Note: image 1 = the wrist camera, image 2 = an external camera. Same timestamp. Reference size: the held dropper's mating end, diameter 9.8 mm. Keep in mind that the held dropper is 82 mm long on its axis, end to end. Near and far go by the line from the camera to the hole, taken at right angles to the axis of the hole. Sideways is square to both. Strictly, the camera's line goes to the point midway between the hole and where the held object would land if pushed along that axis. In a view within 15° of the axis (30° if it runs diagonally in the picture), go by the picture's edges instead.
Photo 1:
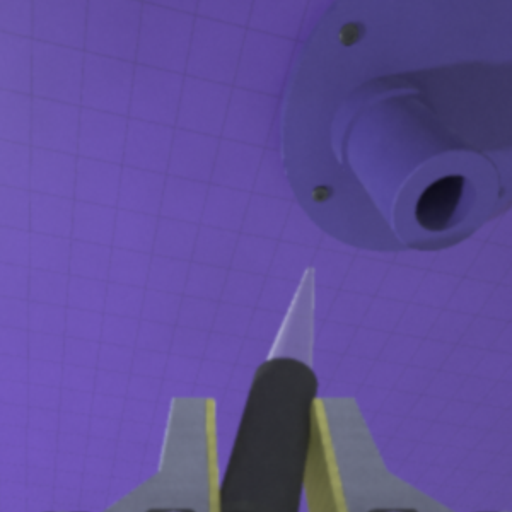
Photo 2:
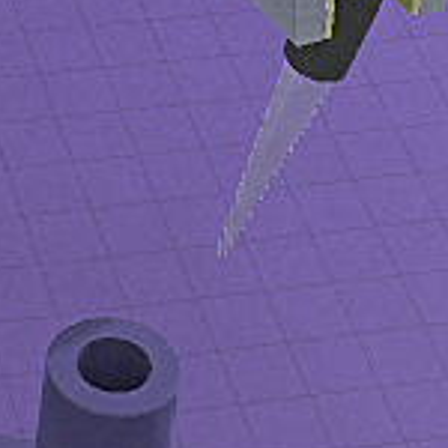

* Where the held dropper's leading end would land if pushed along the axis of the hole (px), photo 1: [308, 263]
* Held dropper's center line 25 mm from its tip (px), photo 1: [298, 322]
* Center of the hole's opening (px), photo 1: [445, 204]
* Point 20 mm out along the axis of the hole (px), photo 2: [124, 286]
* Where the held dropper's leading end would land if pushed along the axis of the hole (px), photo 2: [218, 266]
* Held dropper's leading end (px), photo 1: [310, 270]
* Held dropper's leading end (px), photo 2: [220, 253]
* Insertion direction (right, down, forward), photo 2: [-0.06, 0.79, 0.61]
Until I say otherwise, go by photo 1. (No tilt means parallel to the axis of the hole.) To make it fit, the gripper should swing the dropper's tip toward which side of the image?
Left
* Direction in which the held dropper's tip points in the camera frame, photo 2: [-0.32, 0.81, 0.50]
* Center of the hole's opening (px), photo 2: [113, 365]
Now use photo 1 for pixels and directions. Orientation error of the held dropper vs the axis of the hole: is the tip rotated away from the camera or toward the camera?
Away
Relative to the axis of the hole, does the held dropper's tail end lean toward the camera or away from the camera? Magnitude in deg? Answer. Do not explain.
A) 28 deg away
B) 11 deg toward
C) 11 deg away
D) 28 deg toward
B
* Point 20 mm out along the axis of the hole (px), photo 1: [479, 242]
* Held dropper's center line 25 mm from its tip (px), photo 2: [270, 151]
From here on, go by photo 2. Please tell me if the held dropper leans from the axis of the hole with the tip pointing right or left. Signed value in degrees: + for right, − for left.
-14
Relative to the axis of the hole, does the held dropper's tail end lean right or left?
Right
